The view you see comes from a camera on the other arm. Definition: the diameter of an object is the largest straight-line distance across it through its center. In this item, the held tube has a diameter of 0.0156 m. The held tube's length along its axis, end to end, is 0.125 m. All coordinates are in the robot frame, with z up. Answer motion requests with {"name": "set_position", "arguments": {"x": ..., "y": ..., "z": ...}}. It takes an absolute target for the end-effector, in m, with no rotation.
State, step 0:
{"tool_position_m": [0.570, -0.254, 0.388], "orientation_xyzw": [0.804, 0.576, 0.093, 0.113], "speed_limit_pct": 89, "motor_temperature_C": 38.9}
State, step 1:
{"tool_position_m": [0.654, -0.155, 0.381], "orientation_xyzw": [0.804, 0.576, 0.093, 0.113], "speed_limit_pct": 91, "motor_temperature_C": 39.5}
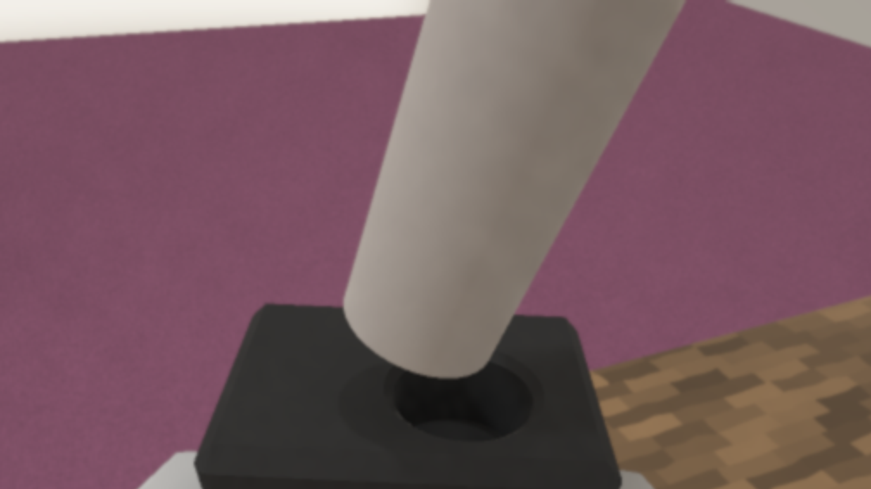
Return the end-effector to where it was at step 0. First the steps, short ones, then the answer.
Now at [0.654, -0.155, 0.381]
Move by [-0.084, -0.099, 0.007]
x: 0.654 - 0.084 = 0.570
y: -0.155 - 0.099 = -0.254
z: 0.381 + 0.007 = 0.388
So: {"name": "set_position", "arguments": {"x": 0.570, "y": -0.254, "z": 0.388}}
